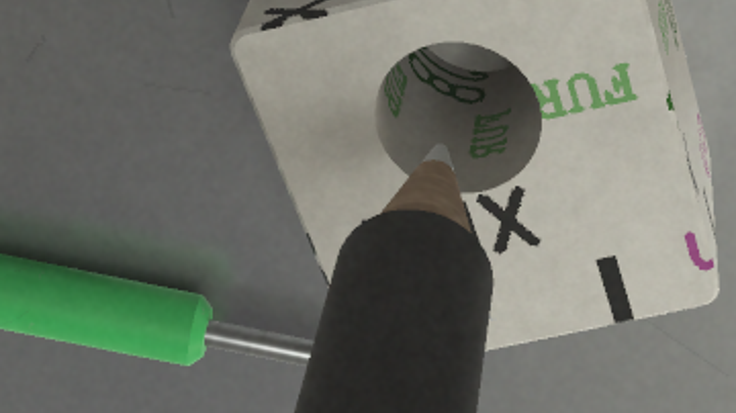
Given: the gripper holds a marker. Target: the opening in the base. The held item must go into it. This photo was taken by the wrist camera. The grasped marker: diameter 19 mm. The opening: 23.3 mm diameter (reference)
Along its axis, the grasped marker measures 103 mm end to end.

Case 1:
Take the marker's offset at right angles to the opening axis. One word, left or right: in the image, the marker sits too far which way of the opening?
left
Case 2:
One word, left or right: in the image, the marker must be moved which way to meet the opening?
right
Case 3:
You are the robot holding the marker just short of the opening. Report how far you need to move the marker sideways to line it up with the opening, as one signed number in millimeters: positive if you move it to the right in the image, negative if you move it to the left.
+1.6 mm
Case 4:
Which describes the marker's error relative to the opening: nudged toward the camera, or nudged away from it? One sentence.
It's nudged away from the camera.
